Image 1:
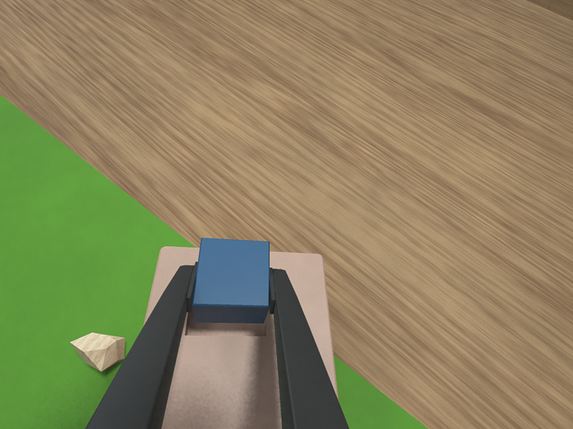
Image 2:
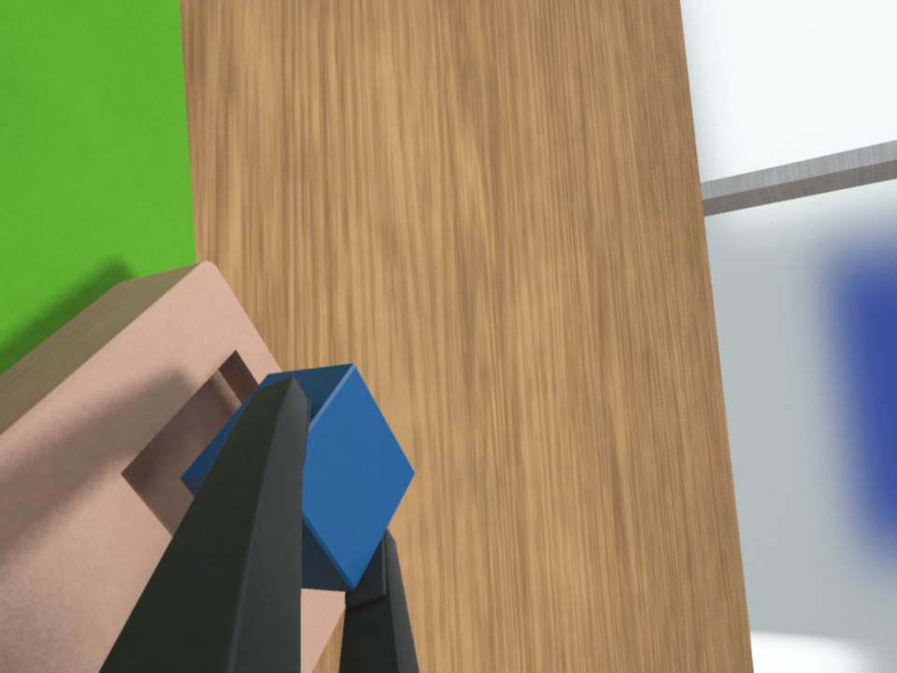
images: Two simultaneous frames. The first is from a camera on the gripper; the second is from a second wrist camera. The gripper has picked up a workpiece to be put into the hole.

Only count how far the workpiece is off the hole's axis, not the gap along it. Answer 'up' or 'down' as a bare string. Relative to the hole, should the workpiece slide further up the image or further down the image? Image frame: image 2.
up

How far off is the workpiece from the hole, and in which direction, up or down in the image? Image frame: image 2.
1.1 mm down

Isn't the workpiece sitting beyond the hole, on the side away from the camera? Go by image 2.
Yes
